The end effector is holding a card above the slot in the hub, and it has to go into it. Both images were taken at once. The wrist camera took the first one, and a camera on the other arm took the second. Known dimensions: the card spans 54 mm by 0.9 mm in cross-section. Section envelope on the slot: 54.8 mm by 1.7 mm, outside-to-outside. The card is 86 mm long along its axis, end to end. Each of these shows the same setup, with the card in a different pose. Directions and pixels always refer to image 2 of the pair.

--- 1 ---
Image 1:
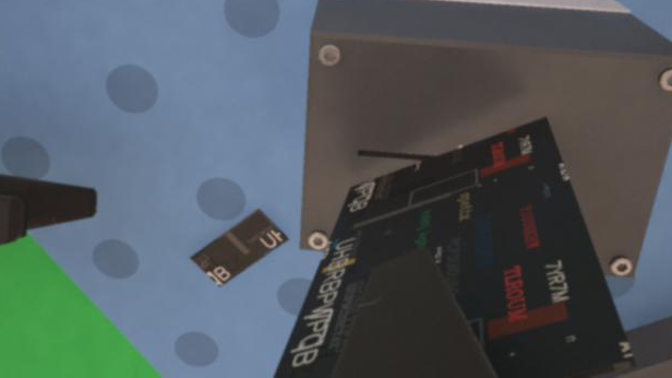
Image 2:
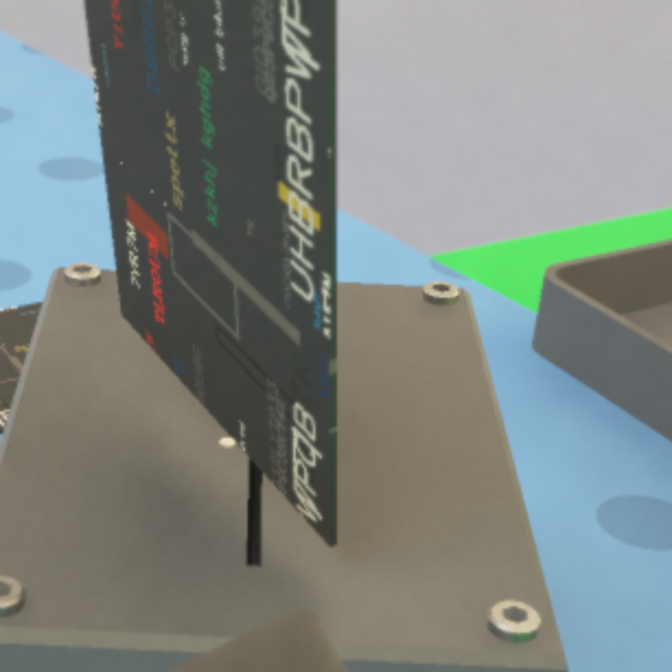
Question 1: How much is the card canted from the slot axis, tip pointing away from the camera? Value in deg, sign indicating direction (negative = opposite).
10

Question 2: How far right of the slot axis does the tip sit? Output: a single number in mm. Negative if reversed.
-4.9

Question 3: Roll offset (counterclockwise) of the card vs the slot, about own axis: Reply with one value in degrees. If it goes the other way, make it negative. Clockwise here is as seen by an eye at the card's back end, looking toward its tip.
30
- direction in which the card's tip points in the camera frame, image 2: [0.04, 0.73, 0.68]

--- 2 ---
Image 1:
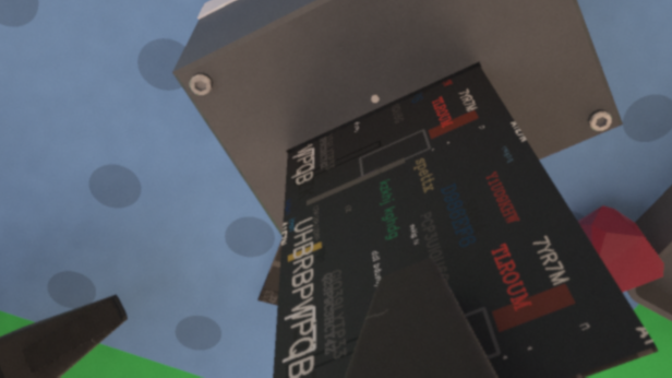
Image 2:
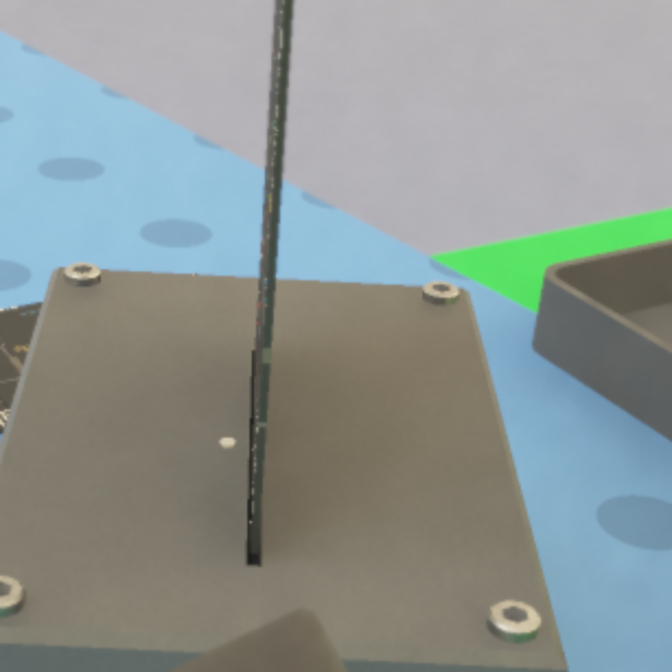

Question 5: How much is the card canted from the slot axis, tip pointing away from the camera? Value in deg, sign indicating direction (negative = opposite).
0

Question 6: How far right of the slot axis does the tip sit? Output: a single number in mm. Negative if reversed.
0.0

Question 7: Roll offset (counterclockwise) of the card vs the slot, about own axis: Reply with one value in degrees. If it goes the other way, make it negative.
0
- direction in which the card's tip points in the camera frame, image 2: [-0.05, 0.83, 0.55]

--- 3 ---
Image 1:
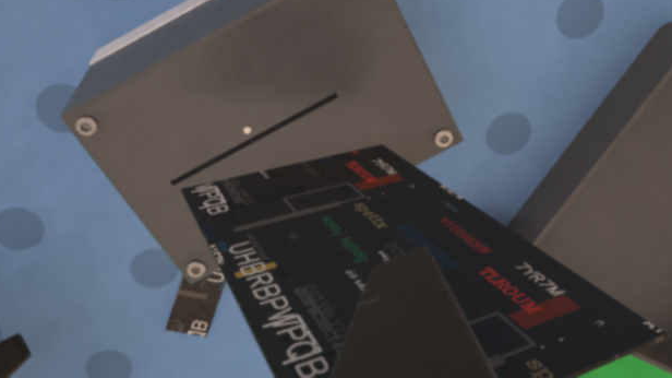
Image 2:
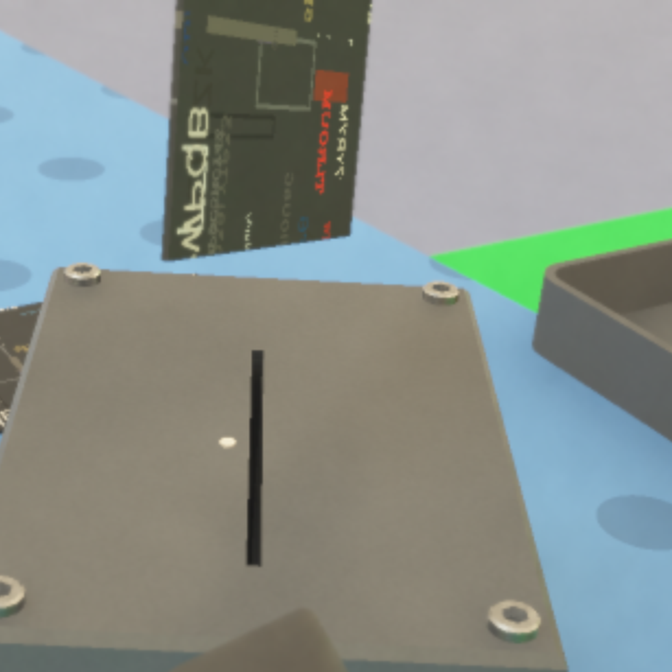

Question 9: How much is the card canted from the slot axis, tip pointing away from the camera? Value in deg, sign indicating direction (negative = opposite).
-17

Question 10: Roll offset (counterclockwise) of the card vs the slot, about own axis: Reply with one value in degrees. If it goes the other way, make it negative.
-26
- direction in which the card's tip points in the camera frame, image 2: [-0.08, 0.96, 0.28]

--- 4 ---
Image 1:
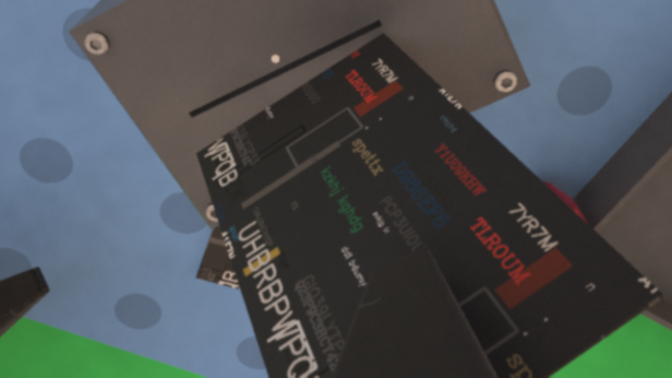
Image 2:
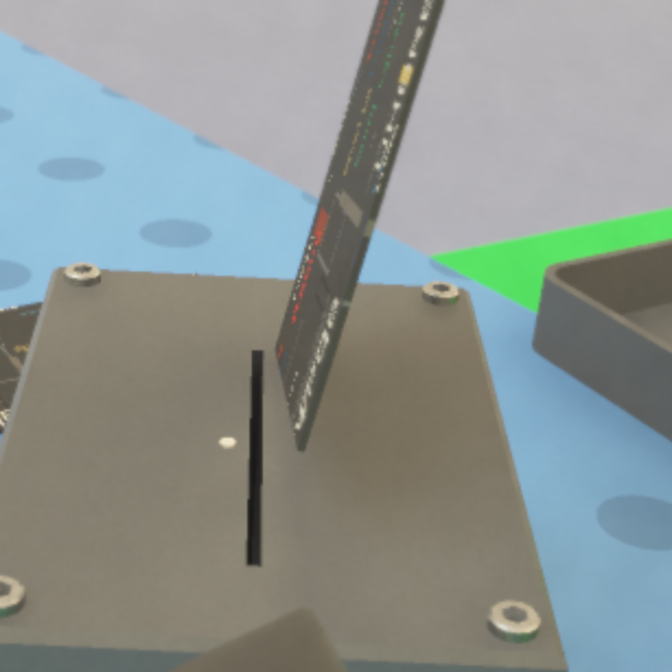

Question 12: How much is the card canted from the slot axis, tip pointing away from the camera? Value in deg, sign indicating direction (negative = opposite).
-16

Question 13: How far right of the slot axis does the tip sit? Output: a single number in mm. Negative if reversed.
3.6

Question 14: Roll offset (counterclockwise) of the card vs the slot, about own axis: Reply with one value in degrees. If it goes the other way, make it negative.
0
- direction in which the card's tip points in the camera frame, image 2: [-0.28, 0.91, 0.30]
